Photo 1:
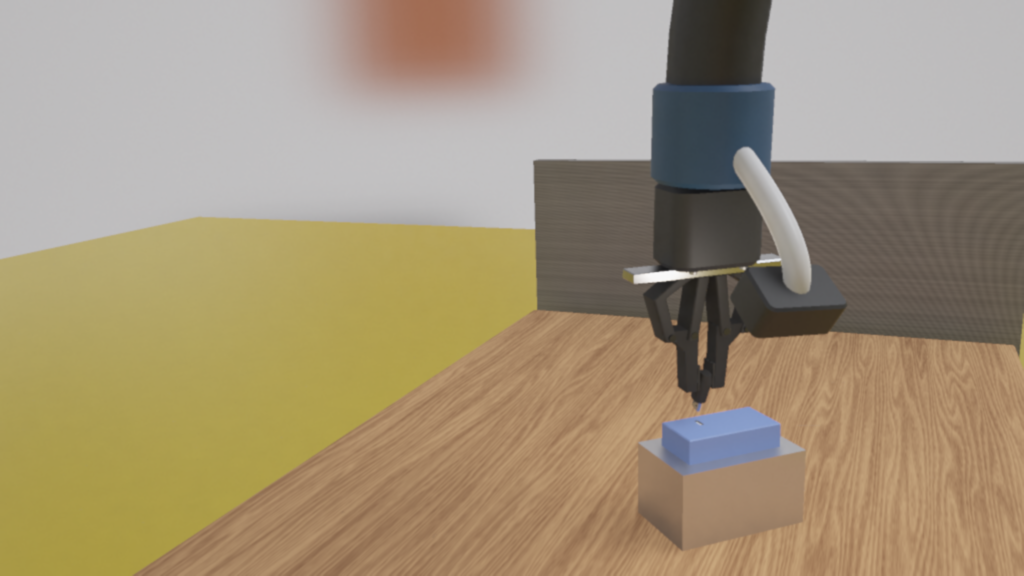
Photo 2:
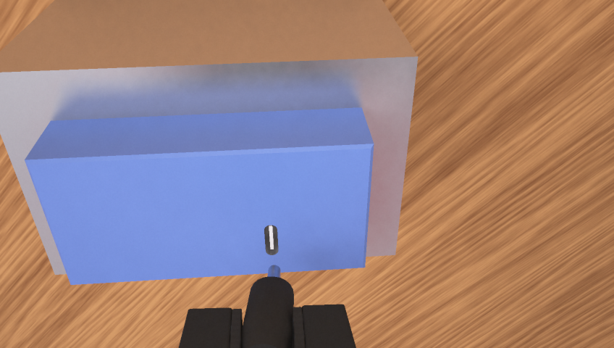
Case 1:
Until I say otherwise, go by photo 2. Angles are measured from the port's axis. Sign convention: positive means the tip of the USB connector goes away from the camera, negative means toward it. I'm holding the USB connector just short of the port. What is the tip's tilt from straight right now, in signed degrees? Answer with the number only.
18
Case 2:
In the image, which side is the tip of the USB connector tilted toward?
Right
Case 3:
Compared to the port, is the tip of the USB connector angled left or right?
Right.
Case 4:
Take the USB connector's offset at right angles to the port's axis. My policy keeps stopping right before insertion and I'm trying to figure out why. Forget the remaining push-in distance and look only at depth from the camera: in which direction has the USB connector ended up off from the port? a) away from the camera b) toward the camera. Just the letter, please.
a
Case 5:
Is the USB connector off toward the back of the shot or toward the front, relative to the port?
Toward the back
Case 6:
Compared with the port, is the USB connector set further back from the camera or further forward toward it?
Further back
